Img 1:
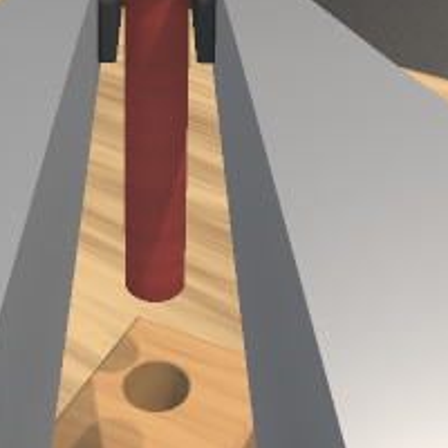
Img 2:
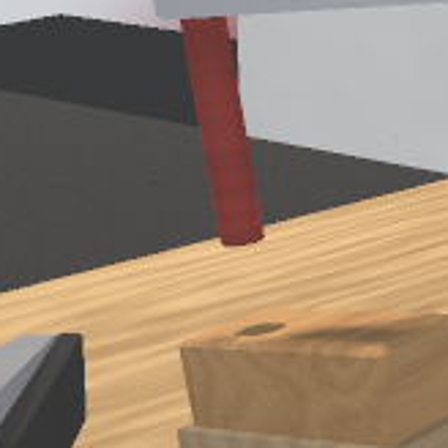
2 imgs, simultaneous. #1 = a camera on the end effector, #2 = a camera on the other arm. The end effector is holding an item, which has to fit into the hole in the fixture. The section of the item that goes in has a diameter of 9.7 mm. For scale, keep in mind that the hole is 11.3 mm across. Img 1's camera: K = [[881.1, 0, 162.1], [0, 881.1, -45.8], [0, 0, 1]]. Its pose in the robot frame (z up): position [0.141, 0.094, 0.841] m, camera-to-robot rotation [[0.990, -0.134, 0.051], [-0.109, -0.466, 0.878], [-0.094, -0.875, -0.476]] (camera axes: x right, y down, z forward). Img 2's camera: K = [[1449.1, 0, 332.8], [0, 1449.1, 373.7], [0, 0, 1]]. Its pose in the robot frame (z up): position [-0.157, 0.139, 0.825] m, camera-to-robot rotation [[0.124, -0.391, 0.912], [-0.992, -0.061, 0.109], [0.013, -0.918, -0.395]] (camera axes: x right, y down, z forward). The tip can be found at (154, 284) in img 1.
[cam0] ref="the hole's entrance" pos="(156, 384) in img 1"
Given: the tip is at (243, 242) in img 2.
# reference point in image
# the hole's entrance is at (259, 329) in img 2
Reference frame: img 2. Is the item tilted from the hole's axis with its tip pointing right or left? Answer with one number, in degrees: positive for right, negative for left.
0
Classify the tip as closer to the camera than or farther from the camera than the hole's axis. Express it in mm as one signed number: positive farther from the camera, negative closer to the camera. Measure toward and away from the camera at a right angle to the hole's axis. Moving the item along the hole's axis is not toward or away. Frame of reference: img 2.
-0.2
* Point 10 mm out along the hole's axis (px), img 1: (156, 335)
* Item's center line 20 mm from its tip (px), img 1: (155, 176)
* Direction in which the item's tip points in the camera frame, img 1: [-0.01, 0.96, 0.29]
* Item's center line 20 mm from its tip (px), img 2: (226, 151)
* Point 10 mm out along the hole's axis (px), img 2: (252, 285)
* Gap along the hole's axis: 19.6 mm
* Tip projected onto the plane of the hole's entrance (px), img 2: (258, 329)
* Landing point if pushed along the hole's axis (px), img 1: (154, 383)
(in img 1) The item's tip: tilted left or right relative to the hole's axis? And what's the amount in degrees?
0°
